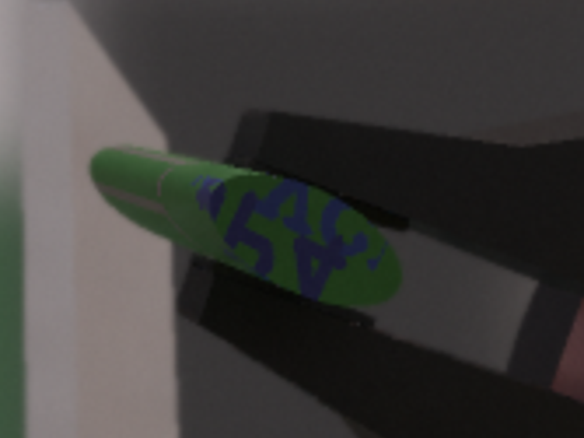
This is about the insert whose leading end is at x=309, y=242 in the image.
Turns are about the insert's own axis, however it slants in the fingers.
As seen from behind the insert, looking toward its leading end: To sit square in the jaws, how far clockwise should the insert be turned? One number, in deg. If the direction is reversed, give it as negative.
5.8
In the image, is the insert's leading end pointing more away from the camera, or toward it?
toward
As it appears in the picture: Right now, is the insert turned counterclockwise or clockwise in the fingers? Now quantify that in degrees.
clockwise, 5.8°
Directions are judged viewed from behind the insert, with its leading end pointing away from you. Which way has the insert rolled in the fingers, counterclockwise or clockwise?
counterclockwise
